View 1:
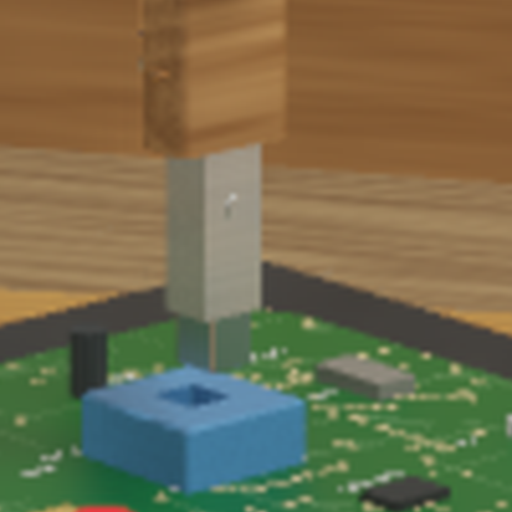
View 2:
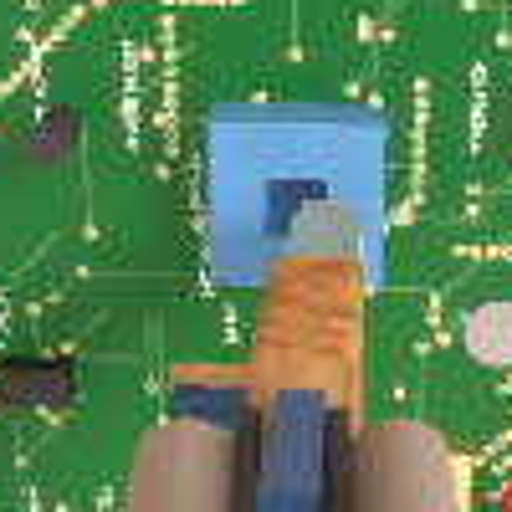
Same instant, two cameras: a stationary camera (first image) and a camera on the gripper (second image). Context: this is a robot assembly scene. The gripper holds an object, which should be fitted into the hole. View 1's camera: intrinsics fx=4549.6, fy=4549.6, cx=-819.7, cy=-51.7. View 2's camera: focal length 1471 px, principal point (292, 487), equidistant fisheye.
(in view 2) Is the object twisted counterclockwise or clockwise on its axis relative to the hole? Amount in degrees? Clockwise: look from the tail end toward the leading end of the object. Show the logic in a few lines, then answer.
Across its leading end, its midline runs from (299, 227) to (360, 229)
Matched to the hole, that would run from (299, 227) to (360, 229)
So it's rolled about 0°
Answer: 0°
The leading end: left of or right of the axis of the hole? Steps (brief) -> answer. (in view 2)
Leading end at (330, 228), hole at (295, 208)
Gap along the axis ≈ 4.5 mm
Pushed straight in, it lands at (332, 211)
Its miss has a component of 37.6 px right
Scale that way ≈ 10.57 px/mm
Offset = 37.6 / 10.57 = 3.6 mm
Answer: right
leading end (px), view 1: (213, 363)
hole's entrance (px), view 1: (192, 396)
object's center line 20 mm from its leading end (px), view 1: (213, 182)
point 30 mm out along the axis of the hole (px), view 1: (191, 125)
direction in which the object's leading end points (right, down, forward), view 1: [0.05, 0.98, 0.21]
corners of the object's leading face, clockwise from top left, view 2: (300, 199), (361, 200), (360, 257), (299, 255)
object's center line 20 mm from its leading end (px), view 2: (319, 319)
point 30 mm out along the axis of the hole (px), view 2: (268, 345)
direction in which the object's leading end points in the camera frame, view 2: [0.07, -0.52, 0.85]
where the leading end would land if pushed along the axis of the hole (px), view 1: (214, 404)
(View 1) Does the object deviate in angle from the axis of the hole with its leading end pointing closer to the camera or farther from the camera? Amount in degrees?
0°
